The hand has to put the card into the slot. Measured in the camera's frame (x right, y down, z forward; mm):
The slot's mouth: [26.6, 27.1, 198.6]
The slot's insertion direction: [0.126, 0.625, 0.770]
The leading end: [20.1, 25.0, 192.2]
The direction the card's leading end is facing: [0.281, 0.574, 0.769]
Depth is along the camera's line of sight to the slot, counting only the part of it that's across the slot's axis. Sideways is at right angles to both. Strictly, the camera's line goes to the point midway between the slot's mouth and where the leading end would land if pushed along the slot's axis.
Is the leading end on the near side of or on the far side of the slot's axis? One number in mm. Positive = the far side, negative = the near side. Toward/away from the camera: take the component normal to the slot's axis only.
-2.5
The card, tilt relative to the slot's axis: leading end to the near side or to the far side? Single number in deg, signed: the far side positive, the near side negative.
2.5
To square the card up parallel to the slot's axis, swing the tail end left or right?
right
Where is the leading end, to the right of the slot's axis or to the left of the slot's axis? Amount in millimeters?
5.6 mm left
